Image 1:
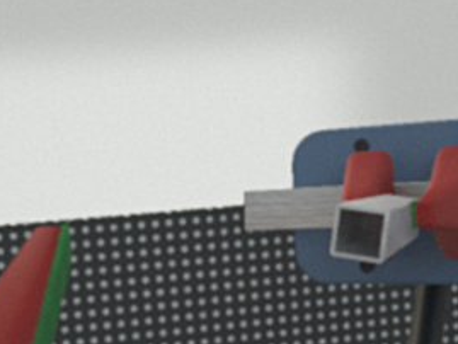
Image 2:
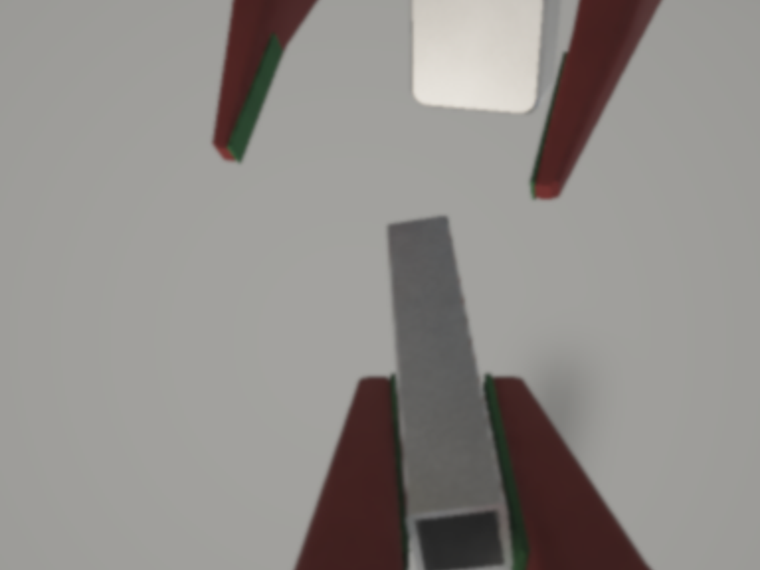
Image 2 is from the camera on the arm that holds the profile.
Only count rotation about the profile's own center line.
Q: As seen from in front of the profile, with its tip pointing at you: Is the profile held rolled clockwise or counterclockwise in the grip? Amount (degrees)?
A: Clockwise, 10 deg

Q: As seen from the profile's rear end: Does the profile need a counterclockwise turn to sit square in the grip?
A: No

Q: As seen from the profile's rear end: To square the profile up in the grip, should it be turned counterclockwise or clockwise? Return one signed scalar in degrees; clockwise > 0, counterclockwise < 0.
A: 10

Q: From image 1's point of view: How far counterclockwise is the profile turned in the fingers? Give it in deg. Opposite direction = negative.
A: -10
